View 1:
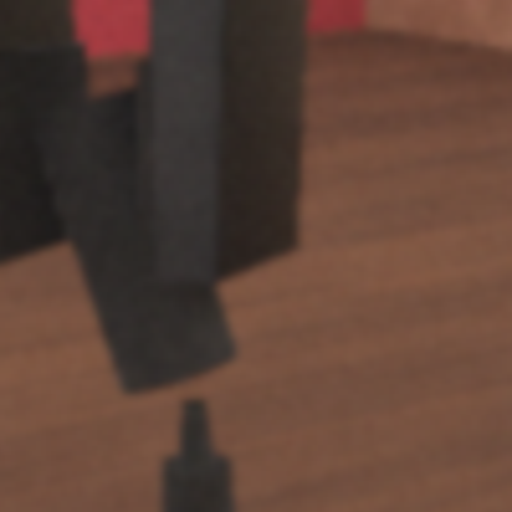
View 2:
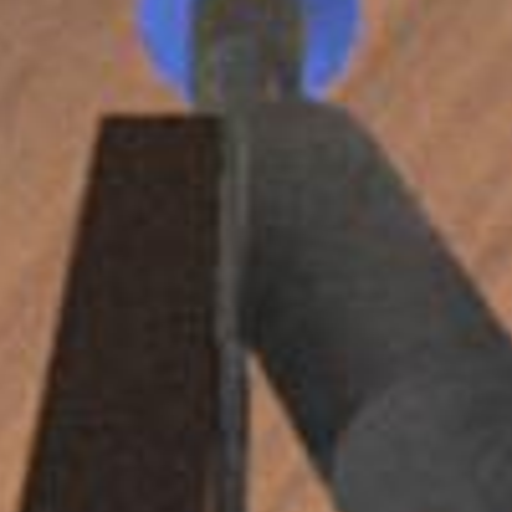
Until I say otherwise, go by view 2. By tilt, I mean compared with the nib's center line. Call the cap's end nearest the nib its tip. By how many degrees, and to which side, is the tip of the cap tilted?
18° to the left
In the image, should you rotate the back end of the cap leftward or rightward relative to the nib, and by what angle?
Leftward, 18°
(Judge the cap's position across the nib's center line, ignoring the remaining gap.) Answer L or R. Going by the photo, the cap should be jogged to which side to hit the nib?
L
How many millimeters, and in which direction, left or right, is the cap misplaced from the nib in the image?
3 mm, right
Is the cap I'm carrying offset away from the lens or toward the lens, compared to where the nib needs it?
It's offset away from the lens.
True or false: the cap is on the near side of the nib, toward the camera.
False
